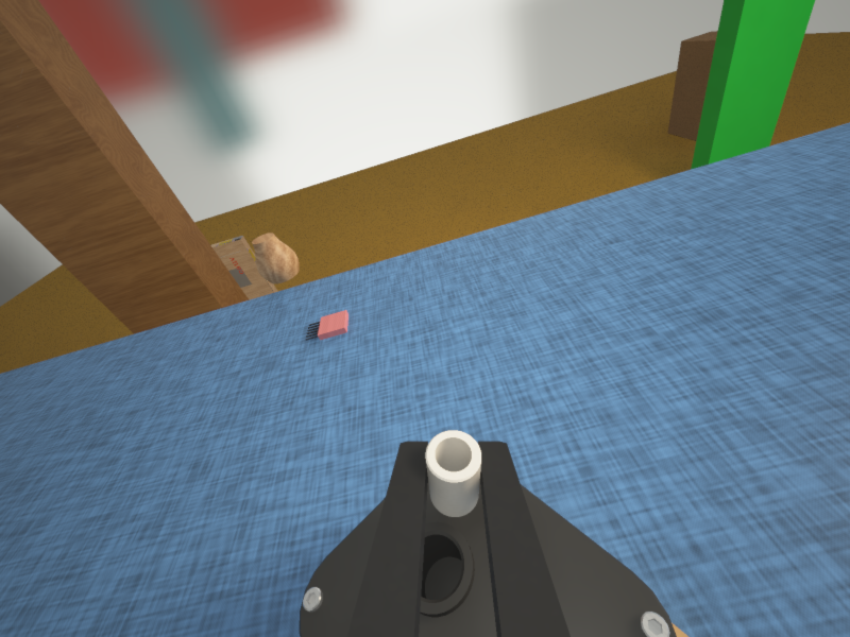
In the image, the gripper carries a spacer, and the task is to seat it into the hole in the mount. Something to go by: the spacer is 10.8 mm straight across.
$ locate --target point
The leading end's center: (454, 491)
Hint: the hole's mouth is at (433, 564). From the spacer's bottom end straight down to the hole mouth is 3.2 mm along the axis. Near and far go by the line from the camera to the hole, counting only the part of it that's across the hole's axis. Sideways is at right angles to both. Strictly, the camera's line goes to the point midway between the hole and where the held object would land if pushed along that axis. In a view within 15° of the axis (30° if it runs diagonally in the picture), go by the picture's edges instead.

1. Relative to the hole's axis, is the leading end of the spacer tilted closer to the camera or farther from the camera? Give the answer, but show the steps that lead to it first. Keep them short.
Leading end at (454, 491)
10 mm back along its center line: (453, 468)
If it were straight, that would be at (444, 468)
The difference has a component of 5.0 px closer to the camera
At about 4.58 px/mm, that's 5.0 / 4.58 = 1.1 mm
Its tail end leans asin(1.1 / 10) = 6° that way, so its leading end points farther from the camera
Final answer: farther
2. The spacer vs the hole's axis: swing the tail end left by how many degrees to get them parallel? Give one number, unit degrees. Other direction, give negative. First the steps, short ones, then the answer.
Leading end at (454, 491)
10 mm back along its center line: (453, 468)
If it were straight, that would be at (444, 468)
The difference has a component of 8.0 px right
At about 4.98 px/mm, that's 8.0 / 4.98 = 1.6 mm
Its tail end leans asin(1.6 / 10) = 9° that way, so its leading end points left
Final answer: +9
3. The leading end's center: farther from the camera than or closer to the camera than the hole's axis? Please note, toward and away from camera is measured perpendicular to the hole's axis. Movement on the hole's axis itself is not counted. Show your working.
Leading end at (454, 491), hole at (433, 564)
Gap along the axis ≈ 3.2 mm
Pushed straight in, it lands at (457, 497)
Its miss has a component of 40.6 px farther from the camera
Scale that way ≈ 4.87 px/mm
Offset = 40.6 / 4.87 = 8.3 mm
Final answer: farther
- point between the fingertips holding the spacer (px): (453, 449)
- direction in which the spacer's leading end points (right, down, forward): [0.06, 0.77, 0.64]
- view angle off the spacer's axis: 24°
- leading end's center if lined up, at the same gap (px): (429, 558)
